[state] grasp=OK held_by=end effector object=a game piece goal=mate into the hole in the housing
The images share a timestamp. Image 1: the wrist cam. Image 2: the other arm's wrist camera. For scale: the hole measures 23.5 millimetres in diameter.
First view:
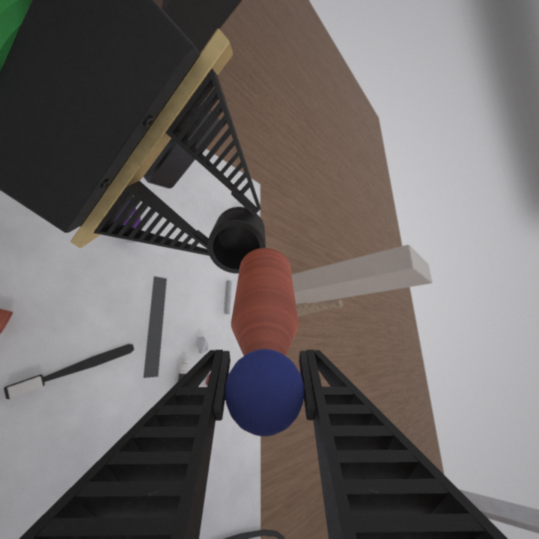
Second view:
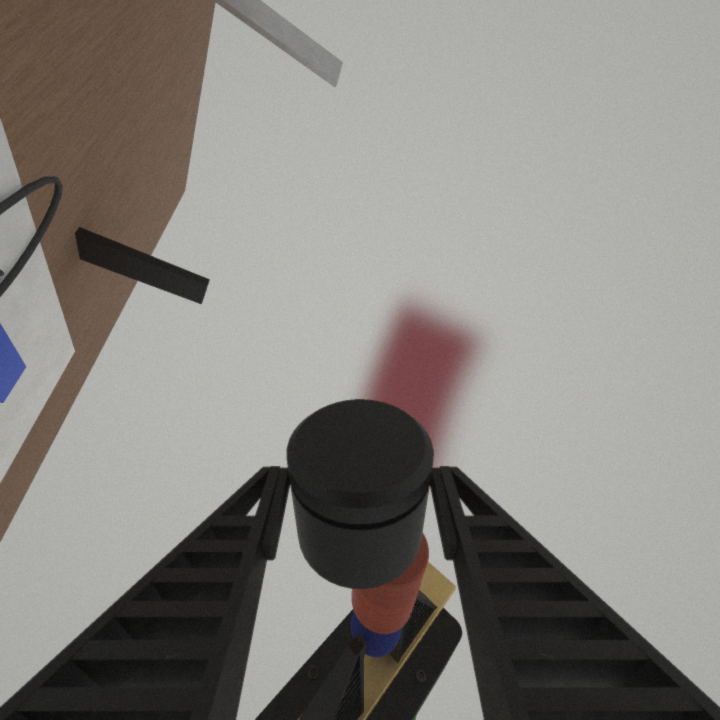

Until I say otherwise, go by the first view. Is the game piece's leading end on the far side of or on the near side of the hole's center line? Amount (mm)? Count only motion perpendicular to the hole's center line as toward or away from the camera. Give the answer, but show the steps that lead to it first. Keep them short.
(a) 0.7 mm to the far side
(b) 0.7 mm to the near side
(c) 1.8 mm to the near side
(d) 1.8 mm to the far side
The first view: leading end at [265, 270], hole at [236, 248]
The second view: leading end at [393, 545], hole at [359, 524]
Let g be the gap along the axis, d the offset away from the first view's camera, and s the offset to the right in the first view
s ≈ 13.8 mm
In the first view it looks 6.3 mm out along the axis: 0.4 g + 0.91 d - 0.12 s = 6.3
In the second view it looks 5.4 mm out along the axis: 0.56 g - 0.51 d - 0.65 s = 5.4
Solving: g = 24.0 mm, d = -1.8 mm
Answer: c
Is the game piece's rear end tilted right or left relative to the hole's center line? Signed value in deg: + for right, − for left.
-1
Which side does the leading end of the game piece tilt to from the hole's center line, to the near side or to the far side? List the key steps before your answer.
Leading end at [265, 270]
50 mm back along its center line: [264, 371]
If it were straight, that would be at [268, 361]
The difference has a component of 10.7 px to the far side
At about 2.8 px/mm, that's 10.7 / 2.8 = 3.8 mm
Its rear end leans asin(3.8 / 50) = 4° that way, so its leading end points to the near side
Answer: Near side
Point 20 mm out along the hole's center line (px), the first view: [232, 266]
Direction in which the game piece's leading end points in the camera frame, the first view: [-0.01, -0.53, 0.85]
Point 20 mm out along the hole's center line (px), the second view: [359, 571]
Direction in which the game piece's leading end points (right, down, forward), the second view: [0.07, -0.84, -0.55]
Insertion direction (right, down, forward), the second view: [0.00, -0.86, -0.51]
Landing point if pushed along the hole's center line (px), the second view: [398, 490]
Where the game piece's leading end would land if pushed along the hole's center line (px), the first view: [264, 247]
